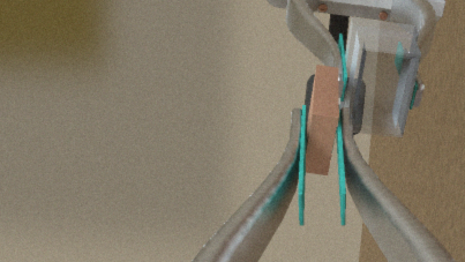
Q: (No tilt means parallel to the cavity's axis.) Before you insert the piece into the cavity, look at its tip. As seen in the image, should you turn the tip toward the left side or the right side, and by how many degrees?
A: The left side, 1.8 degrees

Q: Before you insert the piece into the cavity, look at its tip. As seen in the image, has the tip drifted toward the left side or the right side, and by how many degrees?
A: The right side, 1.8 degrees

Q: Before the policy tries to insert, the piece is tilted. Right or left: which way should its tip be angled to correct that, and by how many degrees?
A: Left, 1.8 degrees

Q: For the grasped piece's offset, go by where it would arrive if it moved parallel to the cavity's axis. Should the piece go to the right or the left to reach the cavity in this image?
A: The right

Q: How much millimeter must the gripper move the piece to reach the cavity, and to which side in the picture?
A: 19.3 mm to the right

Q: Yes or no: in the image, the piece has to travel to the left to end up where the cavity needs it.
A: No

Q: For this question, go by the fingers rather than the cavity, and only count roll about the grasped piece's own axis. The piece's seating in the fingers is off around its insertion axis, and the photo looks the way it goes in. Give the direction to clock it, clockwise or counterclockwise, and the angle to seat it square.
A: counterclockwise, 9.3°

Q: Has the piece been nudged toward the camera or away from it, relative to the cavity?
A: Toward it

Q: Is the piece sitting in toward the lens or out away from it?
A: in
